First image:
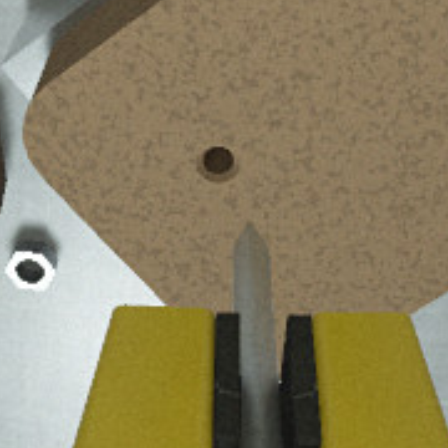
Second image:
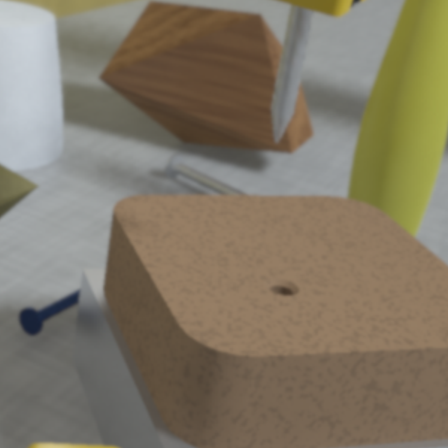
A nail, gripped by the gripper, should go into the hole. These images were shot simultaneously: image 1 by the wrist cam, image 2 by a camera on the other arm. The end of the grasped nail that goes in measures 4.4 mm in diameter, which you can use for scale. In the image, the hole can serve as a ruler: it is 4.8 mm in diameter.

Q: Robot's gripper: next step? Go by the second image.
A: Shift the nail 6.5 mm right and 4.9 mm to the near side. Then push it straight in.
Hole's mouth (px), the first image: (218, 163)
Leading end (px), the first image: (249, 222)
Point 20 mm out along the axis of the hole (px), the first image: (218, 236)
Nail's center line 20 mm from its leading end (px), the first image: (253, 322)
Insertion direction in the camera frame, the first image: [0.02, -0.34, 0.94]
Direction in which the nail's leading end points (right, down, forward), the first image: [0.02, -0.34, 0.94]
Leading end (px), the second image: (276, 142)
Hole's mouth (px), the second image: (282, 287)
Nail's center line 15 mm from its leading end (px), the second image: (290, 67)
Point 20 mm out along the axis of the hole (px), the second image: (300, 194)
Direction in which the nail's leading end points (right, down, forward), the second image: [-0.12, 0.93, 0.35]
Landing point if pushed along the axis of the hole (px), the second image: (252, 269)
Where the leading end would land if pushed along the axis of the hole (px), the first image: (244, 121)

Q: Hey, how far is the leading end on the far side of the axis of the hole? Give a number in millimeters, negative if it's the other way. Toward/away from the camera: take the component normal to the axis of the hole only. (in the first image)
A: -7.1

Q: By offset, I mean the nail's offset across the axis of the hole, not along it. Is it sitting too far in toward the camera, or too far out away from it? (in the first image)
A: Too far in toward the camera

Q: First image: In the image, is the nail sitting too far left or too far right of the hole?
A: Right

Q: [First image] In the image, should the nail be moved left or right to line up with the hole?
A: Left
